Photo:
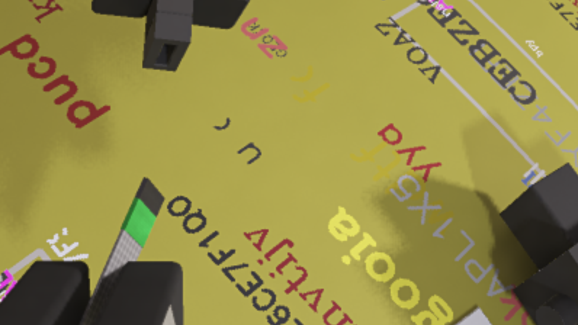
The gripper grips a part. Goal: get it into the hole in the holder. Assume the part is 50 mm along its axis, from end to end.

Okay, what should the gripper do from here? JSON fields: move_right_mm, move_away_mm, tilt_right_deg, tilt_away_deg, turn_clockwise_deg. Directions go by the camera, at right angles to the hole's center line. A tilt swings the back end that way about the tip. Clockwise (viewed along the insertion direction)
{"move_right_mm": 0.6, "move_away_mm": -5.5, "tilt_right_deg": 21, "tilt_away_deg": 4, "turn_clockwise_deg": 34}
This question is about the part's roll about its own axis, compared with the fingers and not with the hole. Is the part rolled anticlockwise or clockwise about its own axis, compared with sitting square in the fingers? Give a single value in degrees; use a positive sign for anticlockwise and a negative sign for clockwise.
16
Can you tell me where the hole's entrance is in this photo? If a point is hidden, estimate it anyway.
(165, 55)
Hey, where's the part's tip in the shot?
(154, 187)
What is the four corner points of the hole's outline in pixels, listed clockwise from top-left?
(164, 44), (176, 45), (166, 66), (155, 64)
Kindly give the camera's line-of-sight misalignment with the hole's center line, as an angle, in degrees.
66°
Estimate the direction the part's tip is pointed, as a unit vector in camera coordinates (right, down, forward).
[0.35, -0.91, 0.24]
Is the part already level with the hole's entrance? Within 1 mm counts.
no
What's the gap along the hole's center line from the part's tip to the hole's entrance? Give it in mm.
23.0 mm
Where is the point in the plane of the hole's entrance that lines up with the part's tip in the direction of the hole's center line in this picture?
(161, 67)
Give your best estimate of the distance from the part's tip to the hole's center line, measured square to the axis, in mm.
5.5 mm
